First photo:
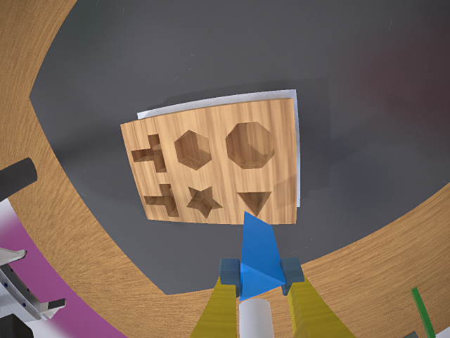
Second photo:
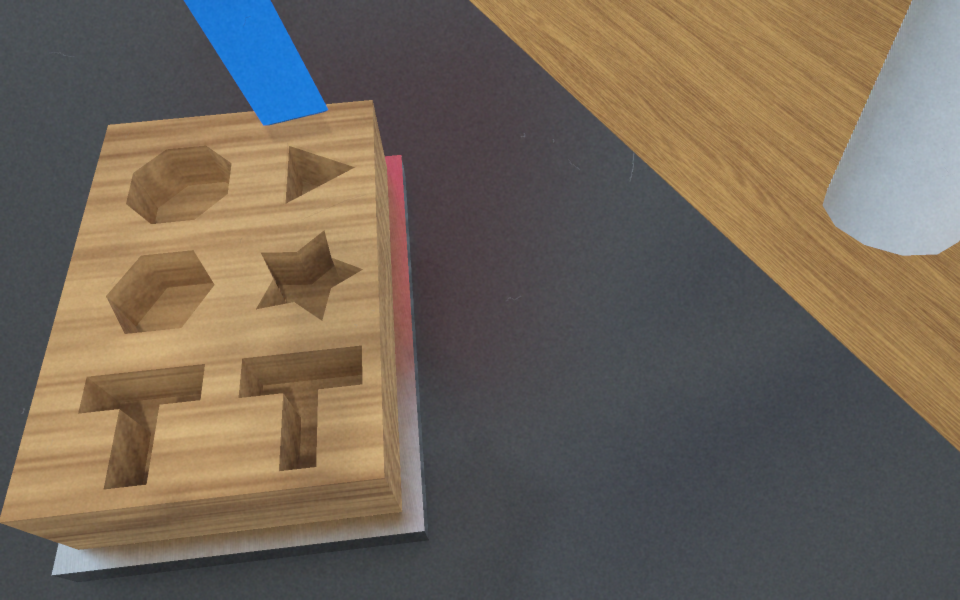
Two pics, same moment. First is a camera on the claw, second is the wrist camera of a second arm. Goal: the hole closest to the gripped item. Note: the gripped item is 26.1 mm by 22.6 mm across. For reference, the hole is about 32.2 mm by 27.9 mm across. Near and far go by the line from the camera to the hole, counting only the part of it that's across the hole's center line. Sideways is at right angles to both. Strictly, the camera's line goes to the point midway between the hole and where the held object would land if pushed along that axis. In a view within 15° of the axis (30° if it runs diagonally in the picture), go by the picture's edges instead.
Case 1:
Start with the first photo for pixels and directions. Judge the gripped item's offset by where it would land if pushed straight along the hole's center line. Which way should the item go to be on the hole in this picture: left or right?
left
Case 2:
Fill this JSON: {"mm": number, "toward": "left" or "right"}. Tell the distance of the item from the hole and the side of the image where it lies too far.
{"mm": 2, "toward": "right"}
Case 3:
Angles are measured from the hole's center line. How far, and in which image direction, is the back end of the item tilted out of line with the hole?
5° to the right
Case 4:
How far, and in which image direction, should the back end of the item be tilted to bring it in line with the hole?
5° to the left
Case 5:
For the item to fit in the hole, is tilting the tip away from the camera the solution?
No
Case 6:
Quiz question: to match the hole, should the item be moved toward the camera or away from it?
Toward it
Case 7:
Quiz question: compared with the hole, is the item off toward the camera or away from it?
Away from it
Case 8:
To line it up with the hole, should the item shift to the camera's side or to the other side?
the camera's side
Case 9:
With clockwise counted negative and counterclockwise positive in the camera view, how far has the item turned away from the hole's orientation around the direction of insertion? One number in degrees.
-35°
